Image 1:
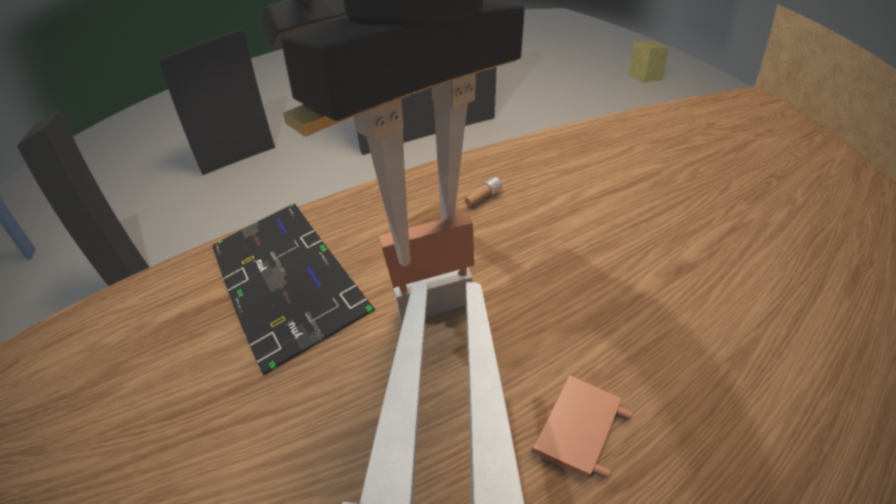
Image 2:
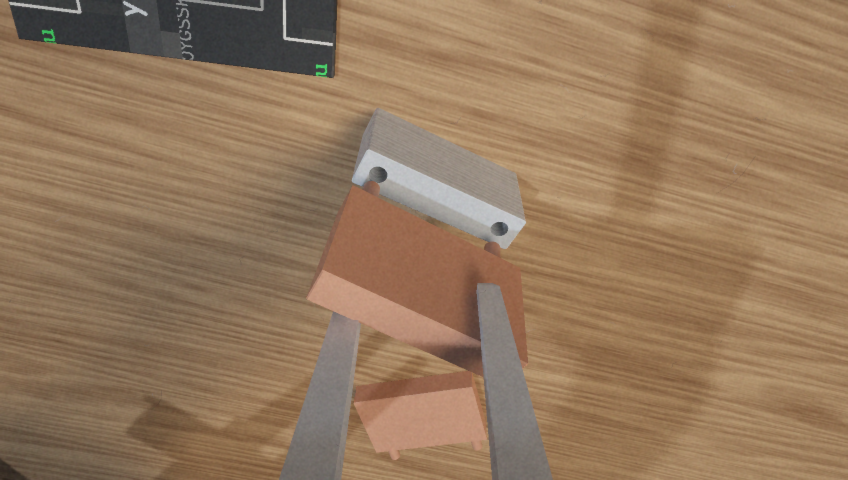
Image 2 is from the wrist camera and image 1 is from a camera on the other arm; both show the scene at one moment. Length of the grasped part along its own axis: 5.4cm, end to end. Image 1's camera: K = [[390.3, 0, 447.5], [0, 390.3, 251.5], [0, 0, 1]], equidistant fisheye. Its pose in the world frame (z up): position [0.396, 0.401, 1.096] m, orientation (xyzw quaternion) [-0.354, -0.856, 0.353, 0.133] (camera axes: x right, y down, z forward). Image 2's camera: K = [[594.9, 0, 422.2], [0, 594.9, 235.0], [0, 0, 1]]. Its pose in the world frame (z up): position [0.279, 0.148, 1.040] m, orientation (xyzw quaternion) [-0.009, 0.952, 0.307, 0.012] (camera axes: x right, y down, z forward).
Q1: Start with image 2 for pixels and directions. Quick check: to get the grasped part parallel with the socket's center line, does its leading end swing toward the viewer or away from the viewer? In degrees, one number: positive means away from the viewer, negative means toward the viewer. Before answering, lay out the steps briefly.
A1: If it were straight, the grasped part would be seen about 34° from end-on
It's seen about 33° from end-on
Its tail end leans 34 - 33 = 1° toward the viewer, so its leading end points away from the viewer
So: -1

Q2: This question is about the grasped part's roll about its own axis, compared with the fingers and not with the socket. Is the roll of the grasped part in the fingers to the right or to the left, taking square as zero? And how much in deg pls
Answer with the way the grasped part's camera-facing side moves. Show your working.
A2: Across its leading end, its midline runs from (364,183) to (498,250)
Square in the fingers, that would run from (357,213) to (510,222)
So it's rolled about 27° to the right
So: Right, 27°

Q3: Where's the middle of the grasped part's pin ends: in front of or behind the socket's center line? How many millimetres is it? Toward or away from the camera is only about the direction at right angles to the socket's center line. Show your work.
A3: Image 2: leading end at (433,217), socket at (440,202)
Image 1: leading end at (434,282), socket at (432,280)
Let g be the gap along the axis, d the offset away from image 2's camera, and s the offset to the right in image 2
s ≈ -2.2 mm
In image 2 it looks 5.1 mm out along the axis: 0.54 g + 0.84 d + 0.01 s = 5.1
In image 1 it looks -1.4 mm out along the axis: 0.65 g - 0.58 d + 0.49 s = -1.4
Solving: g = 3.1 mm, d = 4.1 mm
So: Behind, 4.1 mm

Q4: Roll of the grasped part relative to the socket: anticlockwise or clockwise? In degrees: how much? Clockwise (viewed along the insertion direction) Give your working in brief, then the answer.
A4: Across its leading end, its midline runs from (364,183) to (498,250)
Matched to the socket, that would run from (363,184) to (499,249)
So it's rolled about 1° clockwise
So: Clockwise, 1°

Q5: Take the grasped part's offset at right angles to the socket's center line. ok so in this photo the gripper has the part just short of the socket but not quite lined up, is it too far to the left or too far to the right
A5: too far to the left

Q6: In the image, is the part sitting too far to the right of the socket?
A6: No

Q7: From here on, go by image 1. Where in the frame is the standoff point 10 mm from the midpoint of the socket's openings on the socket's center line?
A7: (431,271)

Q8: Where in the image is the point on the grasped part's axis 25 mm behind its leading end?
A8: (430,259)

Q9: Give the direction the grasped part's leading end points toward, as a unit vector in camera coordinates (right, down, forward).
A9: [0.07, 0.68, 0.73]

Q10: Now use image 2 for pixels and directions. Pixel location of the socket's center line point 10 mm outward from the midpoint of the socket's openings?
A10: (440,219)

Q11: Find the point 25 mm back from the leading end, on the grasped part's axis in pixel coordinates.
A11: (427,263)

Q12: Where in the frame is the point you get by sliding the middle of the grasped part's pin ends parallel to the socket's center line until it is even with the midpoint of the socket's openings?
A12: (433,212)

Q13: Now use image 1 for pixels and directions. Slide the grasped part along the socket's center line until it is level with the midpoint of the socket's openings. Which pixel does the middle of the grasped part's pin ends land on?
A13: (434,285)
